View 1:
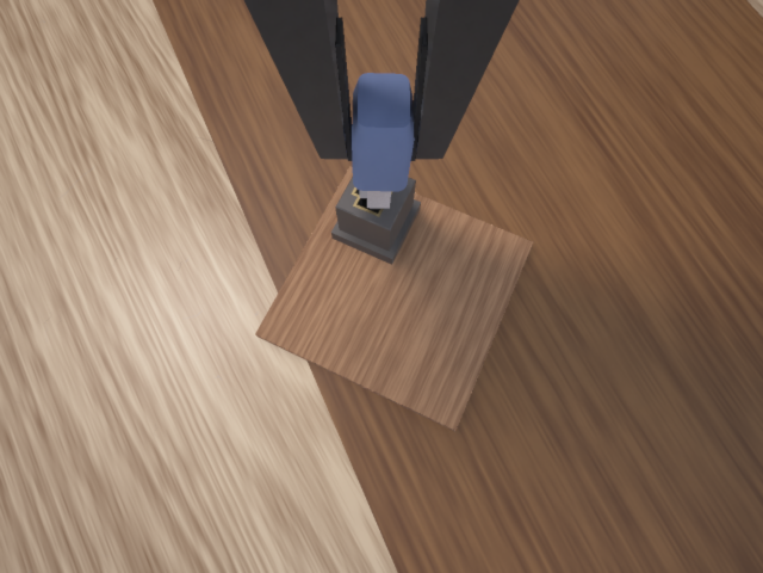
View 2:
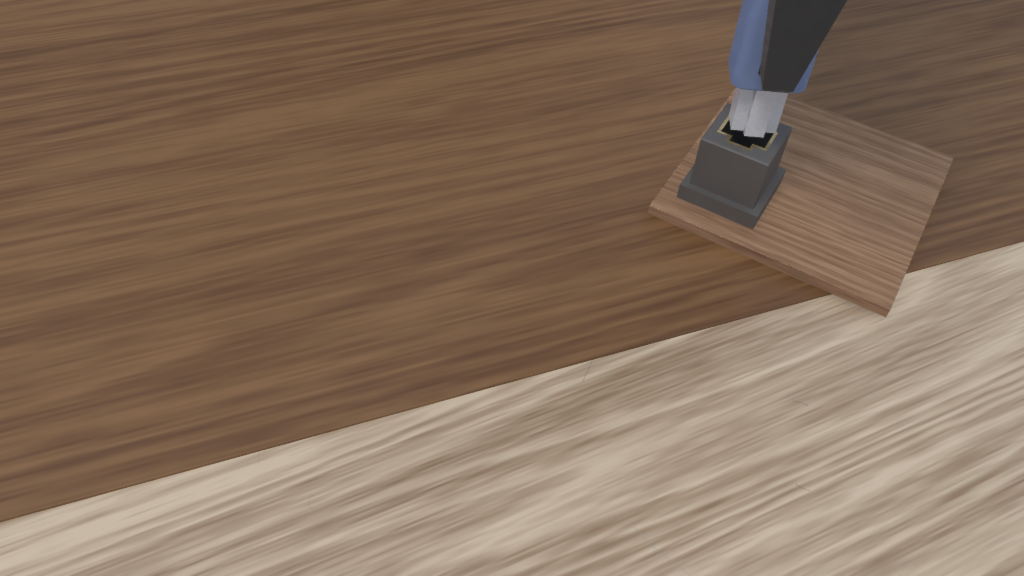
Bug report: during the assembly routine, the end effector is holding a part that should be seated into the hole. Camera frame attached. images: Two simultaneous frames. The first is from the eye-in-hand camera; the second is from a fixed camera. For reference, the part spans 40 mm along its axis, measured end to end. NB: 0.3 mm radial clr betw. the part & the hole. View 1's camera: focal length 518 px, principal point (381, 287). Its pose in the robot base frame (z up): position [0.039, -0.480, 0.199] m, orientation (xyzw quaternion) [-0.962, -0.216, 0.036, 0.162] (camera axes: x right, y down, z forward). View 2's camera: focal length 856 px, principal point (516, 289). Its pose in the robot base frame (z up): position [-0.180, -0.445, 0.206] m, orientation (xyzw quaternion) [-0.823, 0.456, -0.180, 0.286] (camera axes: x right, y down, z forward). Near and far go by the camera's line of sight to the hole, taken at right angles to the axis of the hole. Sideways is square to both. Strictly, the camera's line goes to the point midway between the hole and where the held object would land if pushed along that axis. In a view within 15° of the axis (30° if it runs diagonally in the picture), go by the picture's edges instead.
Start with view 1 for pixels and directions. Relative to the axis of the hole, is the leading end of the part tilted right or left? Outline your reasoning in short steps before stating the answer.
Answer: Leading end at (378, 191)
30 mm back along its center line: (382, 127)
If it were straight, that would be at (377, 128)
The difference has a component of 4.8 px right
At about 4.13 px/mm, that's 4.8 / 4.13 = 1.2 mm
Its back end leans asin(1.2 / 30) = 2° that way, so its leading end points left
So: Left
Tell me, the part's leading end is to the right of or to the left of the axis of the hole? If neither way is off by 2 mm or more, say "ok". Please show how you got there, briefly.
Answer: Leading end at (378, 191), hole at (376, 192)
Gap along the axis ≈ 2.2 mm
Pushed straight in, it lands at (378, 194)
Its miss has a component of 2.3 px right
Scale that way ≈ 3.32 px/mm
Offset = 2.3 / 3.32 = 0.7 mm
So: ok
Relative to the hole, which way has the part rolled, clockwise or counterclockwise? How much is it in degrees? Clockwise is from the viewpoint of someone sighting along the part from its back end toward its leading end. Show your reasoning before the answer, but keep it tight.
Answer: Across its leading end, its midline runs from (363, 190) to (393, 191)
Matched to the hole, that would run from (364, 185) to (391, 197)
So it's rolled about 25° counterclockwise
So: Counterclockwise, 25 degrees
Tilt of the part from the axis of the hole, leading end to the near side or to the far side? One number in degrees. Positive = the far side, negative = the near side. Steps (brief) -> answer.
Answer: If it were straight, the part would be seen about 30° from end-on
It's seen about 30° from end-on
Its back end leans 30 - 30 = 0°
So: 0
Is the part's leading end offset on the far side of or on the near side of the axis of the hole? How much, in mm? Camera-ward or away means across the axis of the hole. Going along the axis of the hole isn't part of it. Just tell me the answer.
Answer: Near side, 0.7 mm
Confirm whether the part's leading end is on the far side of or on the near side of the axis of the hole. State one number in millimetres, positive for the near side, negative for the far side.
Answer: 0.7
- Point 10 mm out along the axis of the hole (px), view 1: (375, 175)
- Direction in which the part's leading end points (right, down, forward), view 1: [-0.04, 0.34, 0.94]
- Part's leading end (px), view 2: (751, 124)
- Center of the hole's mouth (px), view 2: (747, 132)
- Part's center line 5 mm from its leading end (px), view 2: (756, 108)
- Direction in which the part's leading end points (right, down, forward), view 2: [-0.03, 0.67, 0.75]
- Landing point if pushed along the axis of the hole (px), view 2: (749, 130)
